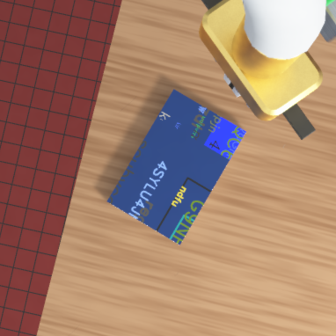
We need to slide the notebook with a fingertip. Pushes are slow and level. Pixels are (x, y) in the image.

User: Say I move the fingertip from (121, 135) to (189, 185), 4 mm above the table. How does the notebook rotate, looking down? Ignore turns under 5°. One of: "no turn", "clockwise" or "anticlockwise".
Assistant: anticlockwise
